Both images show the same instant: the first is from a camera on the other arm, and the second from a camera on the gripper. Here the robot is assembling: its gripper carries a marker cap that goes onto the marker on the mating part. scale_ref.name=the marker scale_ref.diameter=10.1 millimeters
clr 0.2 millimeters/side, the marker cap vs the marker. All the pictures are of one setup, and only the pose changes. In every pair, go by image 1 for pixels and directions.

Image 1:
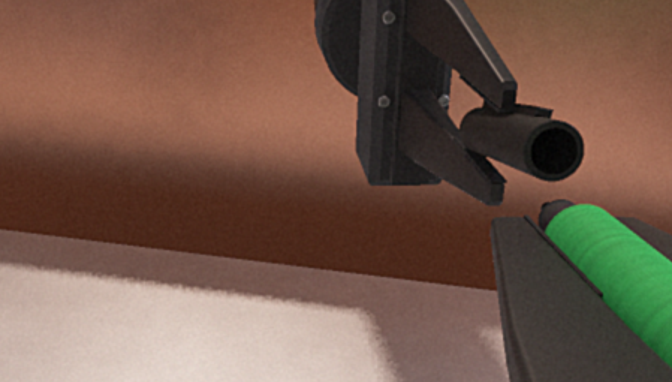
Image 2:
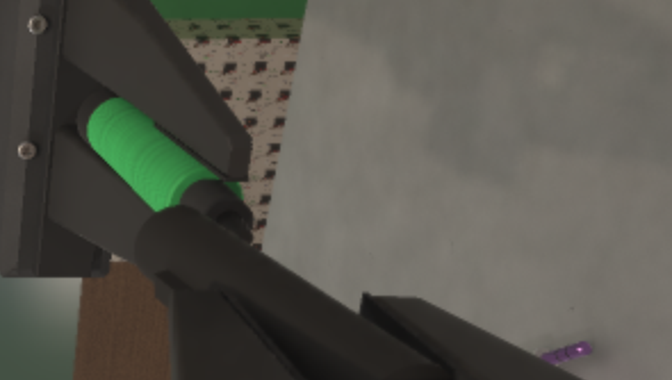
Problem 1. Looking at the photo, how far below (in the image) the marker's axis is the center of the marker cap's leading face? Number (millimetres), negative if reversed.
-13.0

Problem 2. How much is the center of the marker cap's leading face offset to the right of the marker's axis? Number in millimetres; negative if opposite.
0.5
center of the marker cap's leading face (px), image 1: [554, 151]
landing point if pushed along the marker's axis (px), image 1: [555, 152]
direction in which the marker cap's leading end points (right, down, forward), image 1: [0.00, 0.15, -0.99]
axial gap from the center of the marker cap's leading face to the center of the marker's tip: 1.1 mm

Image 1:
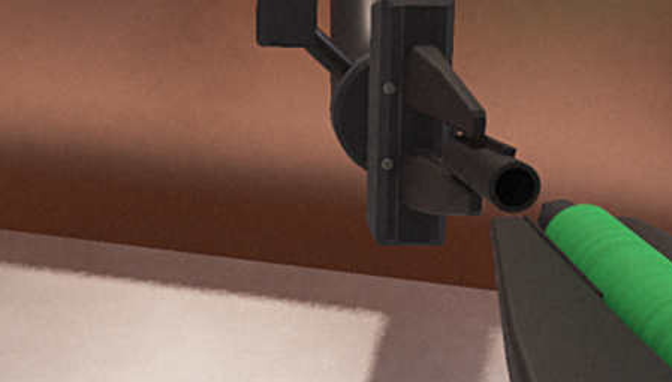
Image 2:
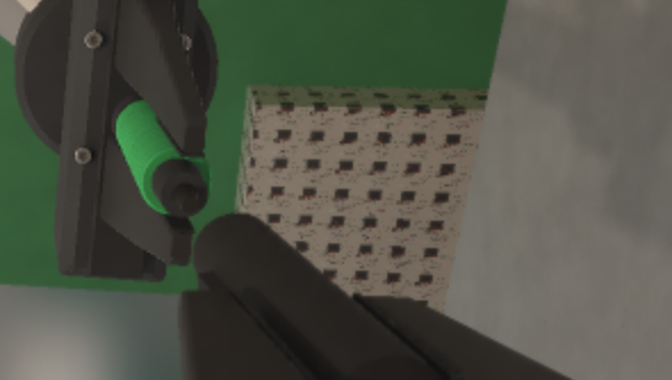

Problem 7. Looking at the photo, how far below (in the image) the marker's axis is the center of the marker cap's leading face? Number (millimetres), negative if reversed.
3.2

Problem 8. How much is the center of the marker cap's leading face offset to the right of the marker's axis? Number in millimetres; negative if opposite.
0.8
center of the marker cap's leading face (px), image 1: [514, 187]
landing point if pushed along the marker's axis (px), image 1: [549, 221]
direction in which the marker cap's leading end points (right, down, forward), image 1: [0.00, 0.19, -0.98]
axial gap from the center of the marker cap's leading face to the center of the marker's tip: 25.1 mm

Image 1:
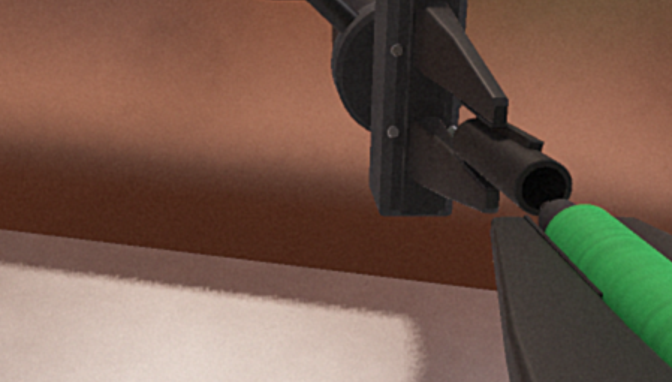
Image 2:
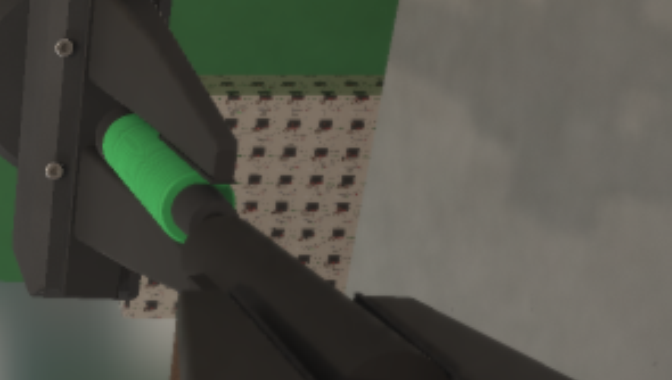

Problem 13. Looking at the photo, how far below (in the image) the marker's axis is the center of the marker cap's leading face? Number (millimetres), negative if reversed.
-2.7

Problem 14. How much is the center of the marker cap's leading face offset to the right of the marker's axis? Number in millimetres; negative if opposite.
1.0
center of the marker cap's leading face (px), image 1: [543, 188]
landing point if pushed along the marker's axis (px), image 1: [553, 196]
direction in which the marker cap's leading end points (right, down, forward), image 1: [0.02, 0.25, -0.97]
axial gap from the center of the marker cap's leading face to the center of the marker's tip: 6.0 mm
